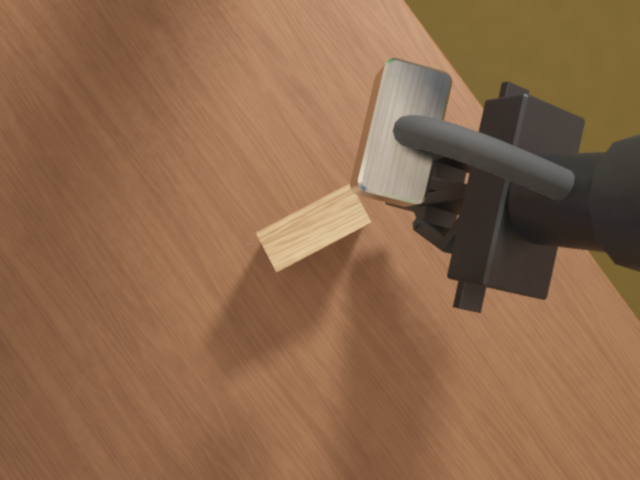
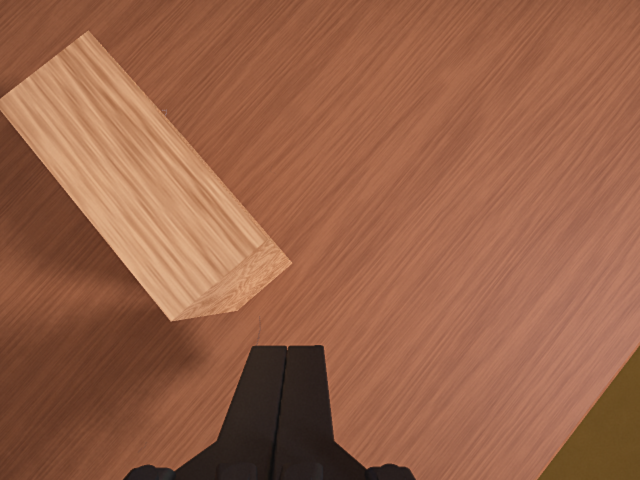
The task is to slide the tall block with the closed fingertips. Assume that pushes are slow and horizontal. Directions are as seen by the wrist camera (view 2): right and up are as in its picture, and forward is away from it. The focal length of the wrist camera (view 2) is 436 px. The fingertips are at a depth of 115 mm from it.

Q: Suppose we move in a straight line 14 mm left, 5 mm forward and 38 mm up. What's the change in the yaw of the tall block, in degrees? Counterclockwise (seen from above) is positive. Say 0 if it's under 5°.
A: 13

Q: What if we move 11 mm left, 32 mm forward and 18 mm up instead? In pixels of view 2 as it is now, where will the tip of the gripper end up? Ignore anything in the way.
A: (264, 298)

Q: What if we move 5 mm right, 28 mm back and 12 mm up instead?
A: (303, 370)

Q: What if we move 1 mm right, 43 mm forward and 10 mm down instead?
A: (300, 371)

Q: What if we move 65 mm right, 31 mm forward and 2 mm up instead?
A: (490, 347)

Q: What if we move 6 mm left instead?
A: (265, 383)

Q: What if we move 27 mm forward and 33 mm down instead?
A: (295, 456)
